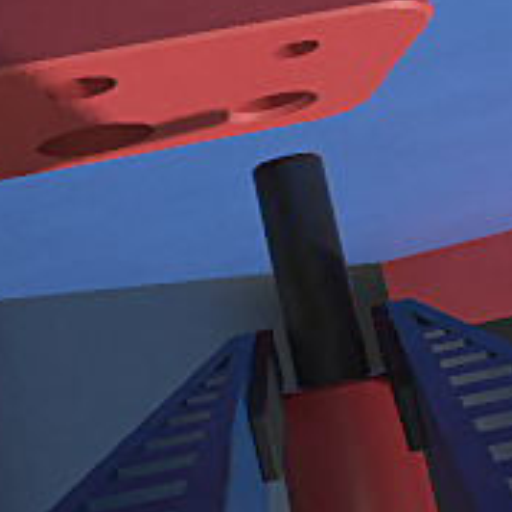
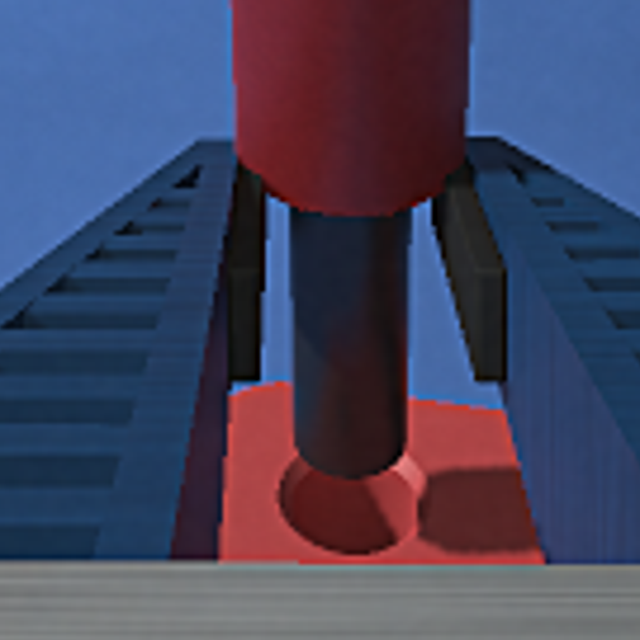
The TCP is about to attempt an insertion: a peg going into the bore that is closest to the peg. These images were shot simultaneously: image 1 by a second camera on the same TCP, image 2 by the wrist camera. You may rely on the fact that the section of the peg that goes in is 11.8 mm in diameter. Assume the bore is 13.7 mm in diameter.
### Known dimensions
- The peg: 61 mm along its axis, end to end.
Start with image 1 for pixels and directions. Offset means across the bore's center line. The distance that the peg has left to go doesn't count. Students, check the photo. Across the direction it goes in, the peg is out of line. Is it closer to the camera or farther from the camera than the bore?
Closer
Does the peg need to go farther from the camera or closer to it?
Farther from the camera, by 3 mm.
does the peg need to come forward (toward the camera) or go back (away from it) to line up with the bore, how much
back, 3 mm
